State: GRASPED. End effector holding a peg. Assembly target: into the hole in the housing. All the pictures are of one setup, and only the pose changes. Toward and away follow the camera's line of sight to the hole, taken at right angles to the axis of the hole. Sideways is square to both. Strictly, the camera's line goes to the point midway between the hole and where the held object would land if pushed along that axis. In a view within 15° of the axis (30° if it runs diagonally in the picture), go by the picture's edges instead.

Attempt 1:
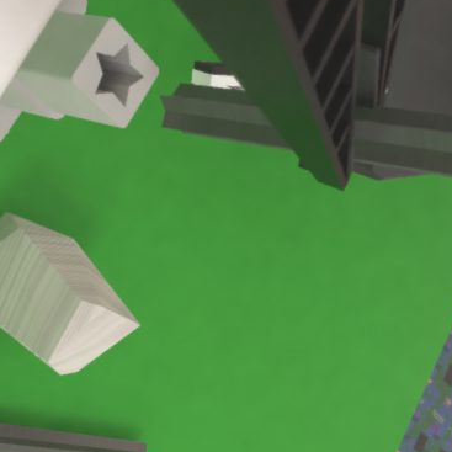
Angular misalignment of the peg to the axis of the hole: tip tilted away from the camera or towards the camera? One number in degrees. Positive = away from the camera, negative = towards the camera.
-1
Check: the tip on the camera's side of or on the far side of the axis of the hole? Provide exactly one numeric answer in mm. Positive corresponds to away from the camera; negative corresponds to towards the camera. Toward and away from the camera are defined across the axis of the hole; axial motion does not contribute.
10.1
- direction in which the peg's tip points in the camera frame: [-0.85, -0.22, 0.48]
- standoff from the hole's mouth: 12.1 mm

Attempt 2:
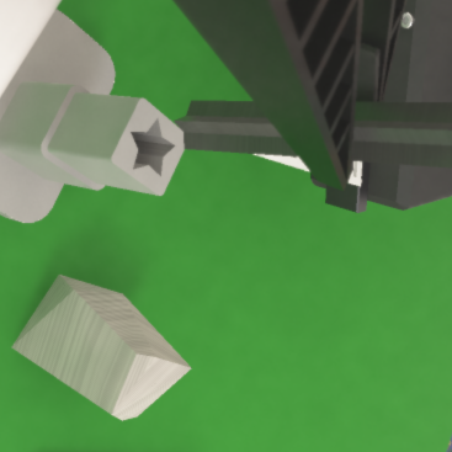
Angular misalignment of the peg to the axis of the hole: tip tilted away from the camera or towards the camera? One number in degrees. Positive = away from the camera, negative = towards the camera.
5
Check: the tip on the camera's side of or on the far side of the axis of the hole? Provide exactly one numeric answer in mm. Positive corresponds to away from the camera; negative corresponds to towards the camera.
3.9
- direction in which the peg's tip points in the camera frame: [-0.78, -0.16, 0.61]
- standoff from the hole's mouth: 11.6 mm

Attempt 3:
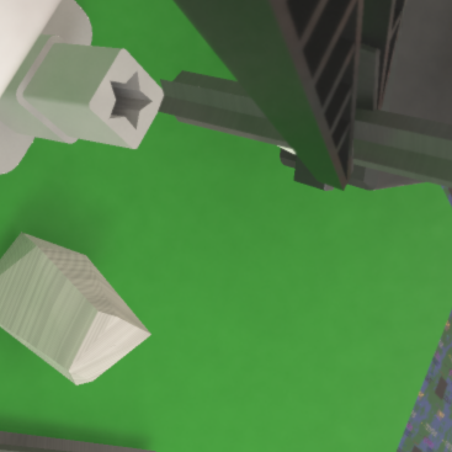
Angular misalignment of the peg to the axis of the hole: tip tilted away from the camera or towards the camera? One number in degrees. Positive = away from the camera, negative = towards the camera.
-1
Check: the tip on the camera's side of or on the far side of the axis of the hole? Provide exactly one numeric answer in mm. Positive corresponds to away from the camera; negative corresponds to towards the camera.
-4.7
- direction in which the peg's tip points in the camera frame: [-0.85, -0.28, 0.45]
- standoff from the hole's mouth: 22.0 mm

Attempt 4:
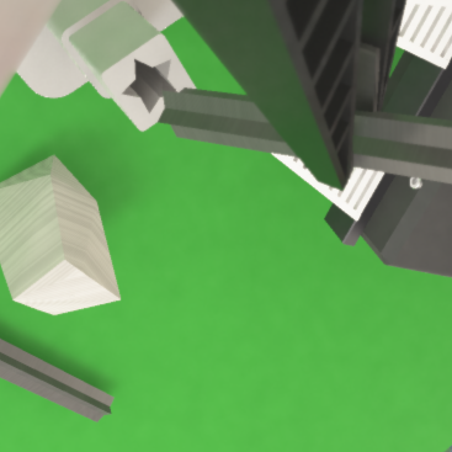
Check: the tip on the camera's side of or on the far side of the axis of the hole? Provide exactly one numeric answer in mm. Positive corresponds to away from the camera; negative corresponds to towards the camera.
1.6
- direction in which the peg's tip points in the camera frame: [-0.85, -0.22, 0.48]
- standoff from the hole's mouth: 14.9 mm

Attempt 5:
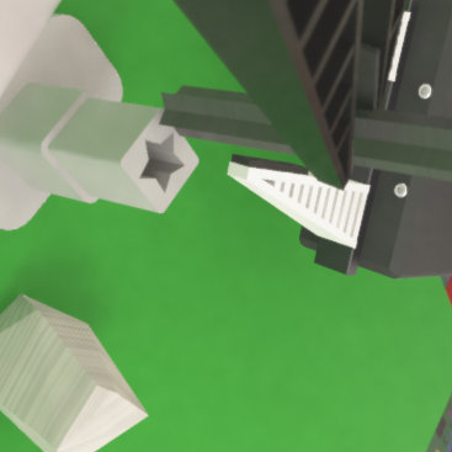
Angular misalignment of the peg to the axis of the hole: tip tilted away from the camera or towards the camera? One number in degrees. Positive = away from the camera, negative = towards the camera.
0
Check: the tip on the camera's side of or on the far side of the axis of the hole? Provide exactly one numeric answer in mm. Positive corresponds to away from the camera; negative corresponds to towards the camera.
1.8
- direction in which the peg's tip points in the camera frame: [-0.85, -0.22, 0.48]
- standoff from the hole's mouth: 0.7 mm

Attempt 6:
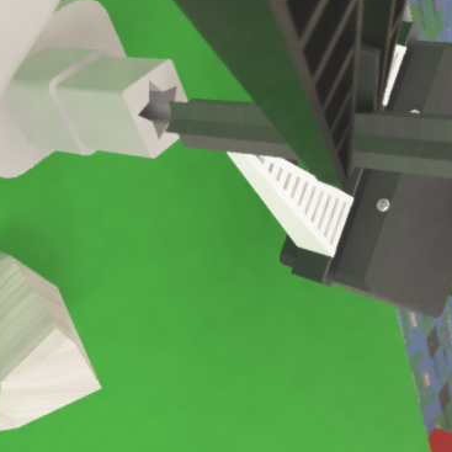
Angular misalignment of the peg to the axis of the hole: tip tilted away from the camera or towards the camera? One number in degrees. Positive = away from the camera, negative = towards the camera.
2
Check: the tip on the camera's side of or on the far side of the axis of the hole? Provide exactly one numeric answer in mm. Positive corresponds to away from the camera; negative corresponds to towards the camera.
-3.5
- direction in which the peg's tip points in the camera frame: [-0.82, -0.18, 0.54]
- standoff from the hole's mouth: 12.1 mm

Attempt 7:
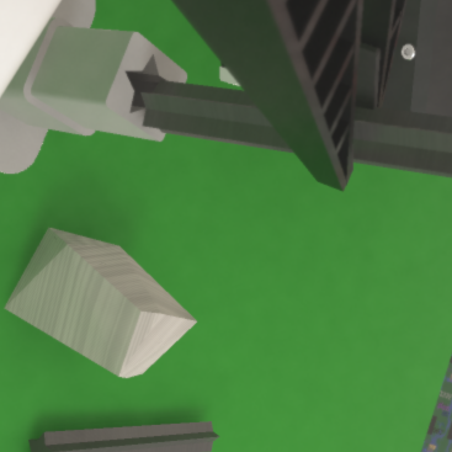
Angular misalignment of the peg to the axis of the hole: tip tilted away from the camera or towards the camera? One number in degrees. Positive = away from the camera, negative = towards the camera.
-9
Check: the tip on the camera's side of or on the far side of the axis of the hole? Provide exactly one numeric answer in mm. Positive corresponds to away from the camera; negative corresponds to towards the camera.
1.7
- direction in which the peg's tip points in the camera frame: [-0.92, -0.20, 0.35]
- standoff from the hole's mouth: 1.2 mm
